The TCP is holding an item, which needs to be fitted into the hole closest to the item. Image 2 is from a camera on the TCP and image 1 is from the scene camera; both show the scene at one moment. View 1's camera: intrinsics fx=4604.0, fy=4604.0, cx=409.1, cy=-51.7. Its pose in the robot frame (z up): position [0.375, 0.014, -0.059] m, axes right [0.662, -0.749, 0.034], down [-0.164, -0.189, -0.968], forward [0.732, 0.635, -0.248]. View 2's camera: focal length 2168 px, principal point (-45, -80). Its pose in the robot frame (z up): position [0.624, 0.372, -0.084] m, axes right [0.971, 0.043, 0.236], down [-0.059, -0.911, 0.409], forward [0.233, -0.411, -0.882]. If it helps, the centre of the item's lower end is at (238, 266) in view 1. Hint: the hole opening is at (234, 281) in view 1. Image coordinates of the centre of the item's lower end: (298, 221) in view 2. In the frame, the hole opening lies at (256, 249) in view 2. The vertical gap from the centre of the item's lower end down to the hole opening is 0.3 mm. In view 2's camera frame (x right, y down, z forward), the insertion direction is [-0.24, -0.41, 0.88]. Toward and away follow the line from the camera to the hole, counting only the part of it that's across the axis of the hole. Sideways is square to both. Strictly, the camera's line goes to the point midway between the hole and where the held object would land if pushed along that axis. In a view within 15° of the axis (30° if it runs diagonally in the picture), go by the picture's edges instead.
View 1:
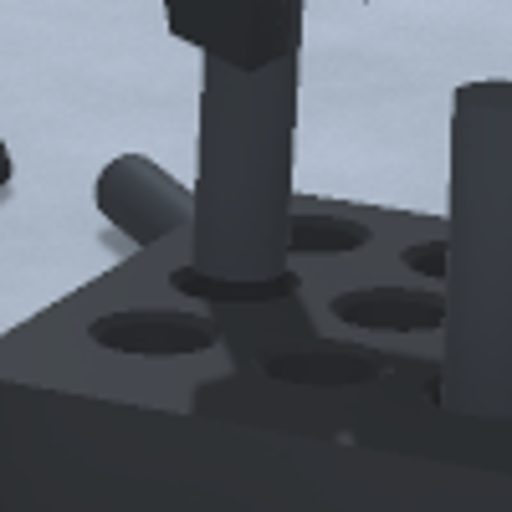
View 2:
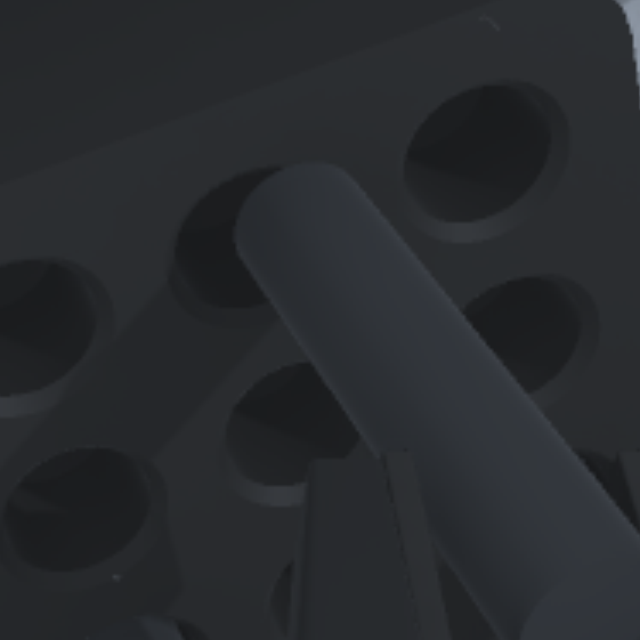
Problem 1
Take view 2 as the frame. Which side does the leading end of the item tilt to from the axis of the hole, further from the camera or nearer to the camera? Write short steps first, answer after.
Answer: Leading end at (298, 221)
30 mm back along its center line: (522, 523)
If it were straight, that would be at (508, 517)
The difference has a component of 12.9 px further from the camera
At about 13.11 px/mm, that's 12.9 / 13.11 = 1.0 mm
Its back end leans asin(1.0 / 30) = 2° that way, so its leading end points nearer to the camera
Answer: Nearer
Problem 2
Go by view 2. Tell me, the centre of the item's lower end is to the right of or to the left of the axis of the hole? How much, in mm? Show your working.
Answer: Leading end at (298, 221), hole at (256, 249)
Gap along the axis ≈ 0.3 mm
Pushed straight in, it lands at (297, 218)
Its miss has a component of 50.9 px to the right
Scale that way ≈ 15.13 px/mm
Offset = 50.9 / 15.13 = 3.4 mm
Answer: Right, 3.4 mm
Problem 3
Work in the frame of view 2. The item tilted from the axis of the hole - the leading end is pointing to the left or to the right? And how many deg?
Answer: Left, 1 deg
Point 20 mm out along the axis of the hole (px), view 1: (240, 76)
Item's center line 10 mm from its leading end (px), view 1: (244, 165)
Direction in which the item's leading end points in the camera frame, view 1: [-0.07, 0.97, 0.24]
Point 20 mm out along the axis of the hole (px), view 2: (379, 435)
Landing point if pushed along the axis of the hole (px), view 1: (238, 270)
